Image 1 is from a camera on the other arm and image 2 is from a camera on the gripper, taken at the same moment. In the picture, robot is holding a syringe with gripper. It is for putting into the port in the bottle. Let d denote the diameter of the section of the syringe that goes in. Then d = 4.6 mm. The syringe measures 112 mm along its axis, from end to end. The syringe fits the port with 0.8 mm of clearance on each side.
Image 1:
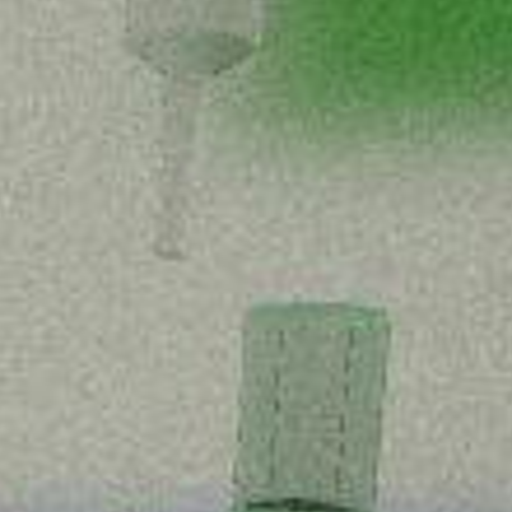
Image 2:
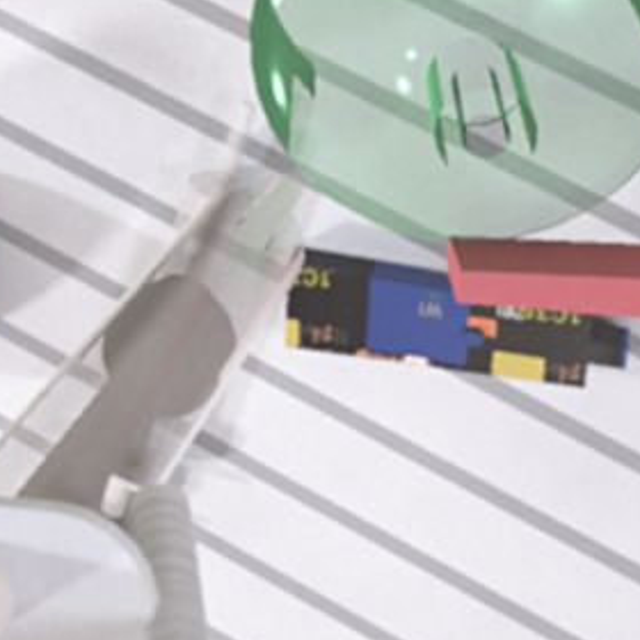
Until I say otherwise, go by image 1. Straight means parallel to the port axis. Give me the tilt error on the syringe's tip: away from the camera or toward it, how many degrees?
Toward the camera, 13°
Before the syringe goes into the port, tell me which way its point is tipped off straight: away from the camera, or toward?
Toward
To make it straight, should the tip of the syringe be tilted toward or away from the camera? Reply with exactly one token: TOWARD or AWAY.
AWAY
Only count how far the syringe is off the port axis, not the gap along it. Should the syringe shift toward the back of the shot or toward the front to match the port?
Toward the front
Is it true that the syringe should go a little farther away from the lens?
No
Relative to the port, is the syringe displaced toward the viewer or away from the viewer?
Away from the viewer
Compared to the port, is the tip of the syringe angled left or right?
Left.
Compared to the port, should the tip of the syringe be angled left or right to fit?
Right.
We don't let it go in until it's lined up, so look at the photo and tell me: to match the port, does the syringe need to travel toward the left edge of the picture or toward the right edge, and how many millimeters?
Toward the right edge, 13.8 mm
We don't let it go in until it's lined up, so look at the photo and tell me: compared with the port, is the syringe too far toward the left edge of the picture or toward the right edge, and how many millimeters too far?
Toward the left edge, 13.8 mm
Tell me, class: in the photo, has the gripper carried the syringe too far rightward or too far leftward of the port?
It has carried it too far leftward.
